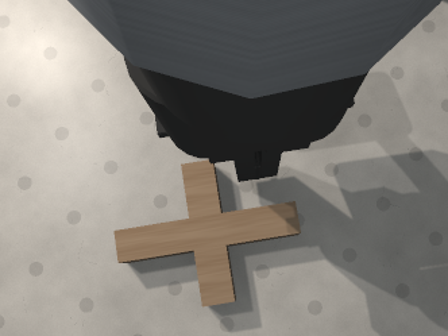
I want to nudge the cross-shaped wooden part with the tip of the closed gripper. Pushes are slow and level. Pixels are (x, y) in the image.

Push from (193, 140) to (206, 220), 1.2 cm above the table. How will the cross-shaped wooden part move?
It slides along with almost no turn.
